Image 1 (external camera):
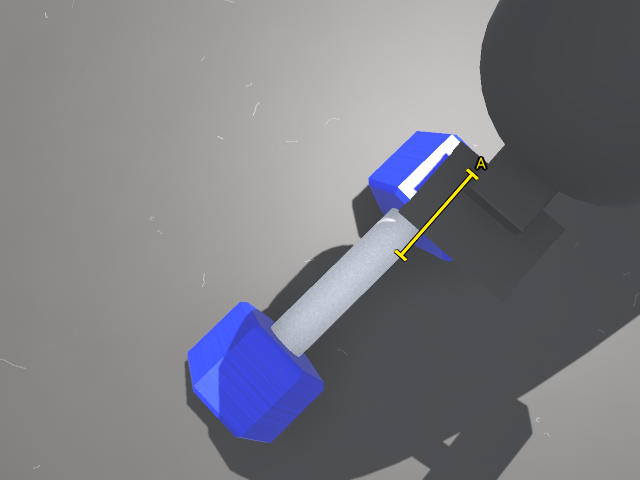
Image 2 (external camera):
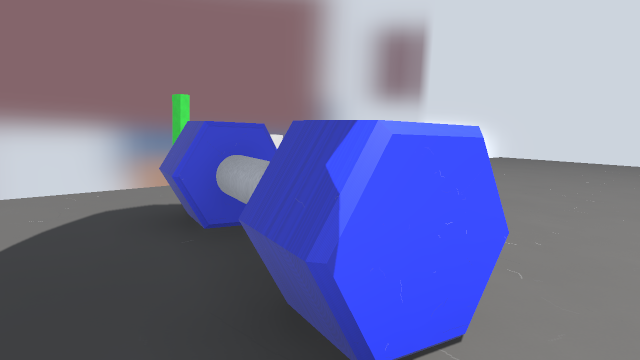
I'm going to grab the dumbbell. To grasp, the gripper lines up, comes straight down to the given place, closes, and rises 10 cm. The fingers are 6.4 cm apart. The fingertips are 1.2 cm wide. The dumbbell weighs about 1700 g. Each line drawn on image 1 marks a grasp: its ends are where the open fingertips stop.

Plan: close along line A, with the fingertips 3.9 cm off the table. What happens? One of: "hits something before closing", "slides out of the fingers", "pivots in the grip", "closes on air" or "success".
hits something before closing
